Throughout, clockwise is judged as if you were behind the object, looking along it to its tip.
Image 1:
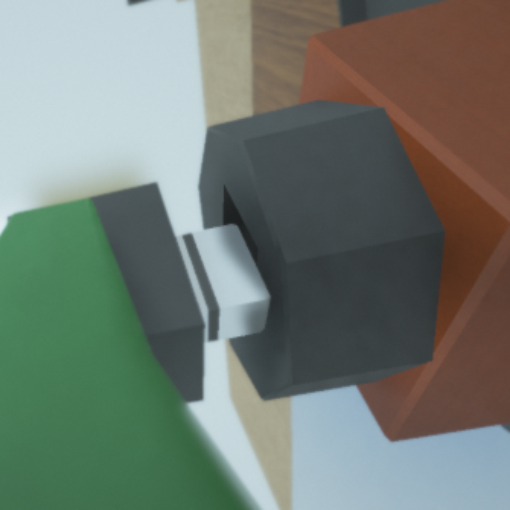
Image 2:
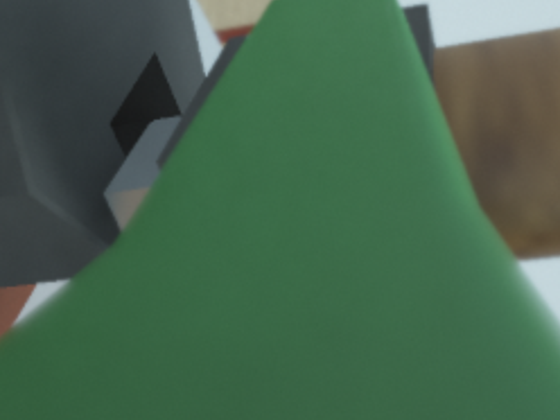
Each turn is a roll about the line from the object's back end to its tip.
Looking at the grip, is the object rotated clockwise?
Yes
